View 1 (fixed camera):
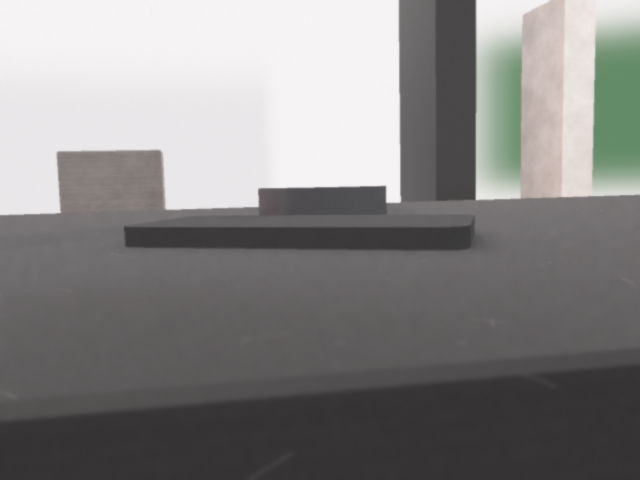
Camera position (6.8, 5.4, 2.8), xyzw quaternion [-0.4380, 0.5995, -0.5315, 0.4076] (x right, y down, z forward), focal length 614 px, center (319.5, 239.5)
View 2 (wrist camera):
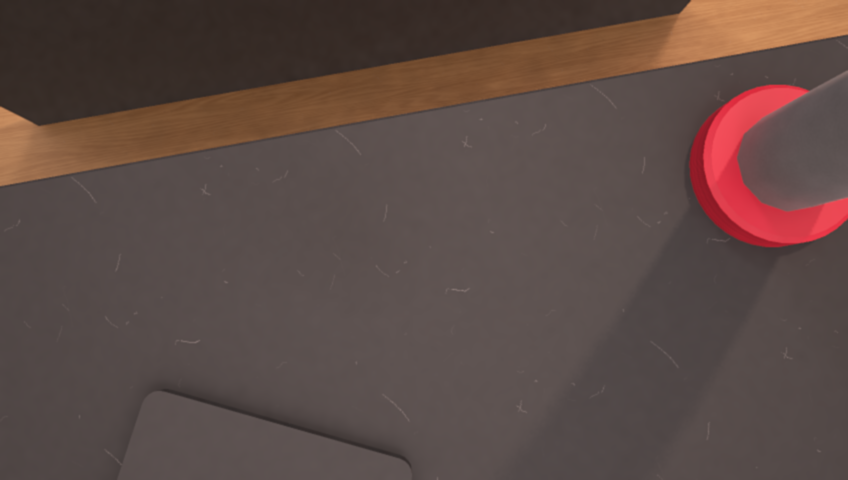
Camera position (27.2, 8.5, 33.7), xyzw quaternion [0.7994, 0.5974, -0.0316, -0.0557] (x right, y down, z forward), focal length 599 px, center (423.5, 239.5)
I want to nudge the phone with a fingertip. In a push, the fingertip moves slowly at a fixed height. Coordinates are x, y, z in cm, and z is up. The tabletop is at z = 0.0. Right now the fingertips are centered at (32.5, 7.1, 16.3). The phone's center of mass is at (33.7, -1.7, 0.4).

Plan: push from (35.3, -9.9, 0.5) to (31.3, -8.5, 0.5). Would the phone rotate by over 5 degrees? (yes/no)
yes
